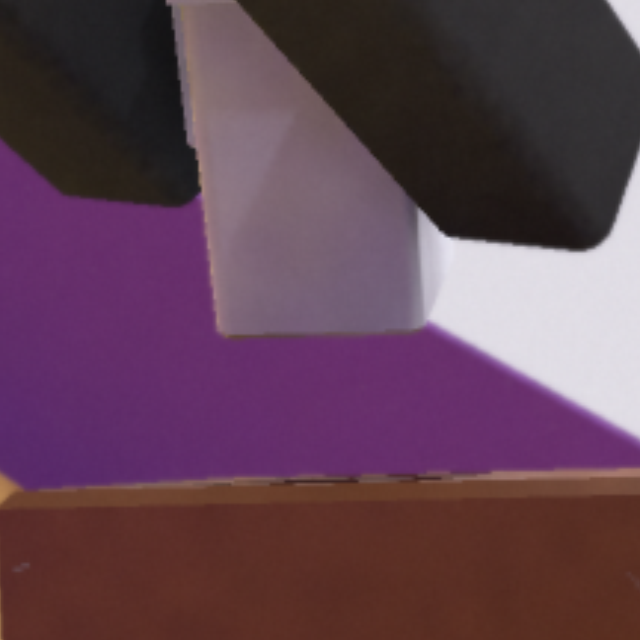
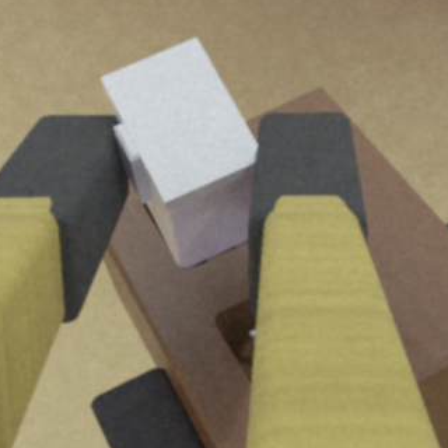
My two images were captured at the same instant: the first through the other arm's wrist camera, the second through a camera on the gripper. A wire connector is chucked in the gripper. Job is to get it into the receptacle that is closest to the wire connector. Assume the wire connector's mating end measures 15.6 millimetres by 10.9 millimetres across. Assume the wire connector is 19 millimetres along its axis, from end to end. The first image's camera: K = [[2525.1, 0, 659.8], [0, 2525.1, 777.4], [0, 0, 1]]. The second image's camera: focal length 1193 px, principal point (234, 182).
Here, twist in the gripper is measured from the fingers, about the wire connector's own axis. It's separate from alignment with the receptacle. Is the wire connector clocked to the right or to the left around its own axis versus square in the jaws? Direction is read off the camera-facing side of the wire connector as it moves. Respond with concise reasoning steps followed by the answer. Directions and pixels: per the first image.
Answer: Across its leading end, its midline runs from (242, 298) to (441, 293)
Square in the fingers, that would run from (260, 286) to (425, 306)
So it's rolled about 27° to the right
Final answer: right
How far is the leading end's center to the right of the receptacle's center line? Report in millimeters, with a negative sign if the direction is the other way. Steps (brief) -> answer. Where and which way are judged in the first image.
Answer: Leading end at (341, 296), receptacle at (391, 475)
Gap along the axis ≈ 9.8 mm
Pushed straight in, it lands at (348, 477)
Its miss has a component of 43.1 px to the left
Scale that way ≈ 17.87 px/mm
Offset = 43.1 / 17.87 = 2.4 mm
Final answer: -2.4
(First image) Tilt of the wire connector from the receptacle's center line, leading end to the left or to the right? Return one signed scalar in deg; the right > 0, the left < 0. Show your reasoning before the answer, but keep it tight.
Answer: Leading end at (341, 296)
10 mm back along its center line: (324, 110)
If it were straight, that would be at (334, 107)
The difference has a component of 9.6 px to the left
At about 18.93 px/mm, that's 9.6 / 18.93 = 0.5 mm
Its rear end leans asin(0.5 / 10) = 3° that way, so its leading end points to the right
Final answer: 3
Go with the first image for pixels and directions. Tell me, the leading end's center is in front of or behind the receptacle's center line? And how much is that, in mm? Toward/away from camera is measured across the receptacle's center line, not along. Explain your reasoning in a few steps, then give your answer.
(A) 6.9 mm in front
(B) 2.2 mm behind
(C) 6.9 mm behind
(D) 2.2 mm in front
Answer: The first image: leading end at (341, 296), receptacle at (391, 475)
The second image: leading end at (195, 199), receptacle at (199, 215)
Let g be the gap along the axis, d the offset away from the first image's camera, and s the offset to the right in the first image
s ≈ -2.4 mm
In the first image it looks 9.7 mm out along the axis: 1.0 g + 0.01 d = 9.7
In the second image it looks 1.9 mm out along the axis: 0.72 g + 0.66 d + 0.23 s = 1.9
Solving: g = 9.8 mm, d = -6.9 mm
Final answer: A
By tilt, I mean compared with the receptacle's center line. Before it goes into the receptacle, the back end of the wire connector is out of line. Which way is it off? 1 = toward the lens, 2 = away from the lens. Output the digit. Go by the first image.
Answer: 1
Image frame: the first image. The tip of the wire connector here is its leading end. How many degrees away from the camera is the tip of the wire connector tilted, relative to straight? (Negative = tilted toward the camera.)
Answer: 19°
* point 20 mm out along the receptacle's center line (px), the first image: (378, 120)
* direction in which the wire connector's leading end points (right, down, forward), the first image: [0.04, 0.89, 0.45]
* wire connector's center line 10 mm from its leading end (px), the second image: (188, 158)
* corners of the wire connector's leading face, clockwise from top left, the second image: (128, 167), (209, 132), (264, 233), (180, 271)
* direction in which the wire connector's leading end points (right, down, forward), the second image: [0.05, 0.48, 0.88]
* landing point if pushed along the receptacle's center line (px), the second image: (211, 254)
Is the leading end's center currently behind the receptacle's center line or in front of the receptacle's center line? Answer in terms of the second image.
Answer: in front
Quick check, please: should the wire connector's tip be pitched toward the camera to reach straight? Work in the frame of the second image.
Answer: Yes
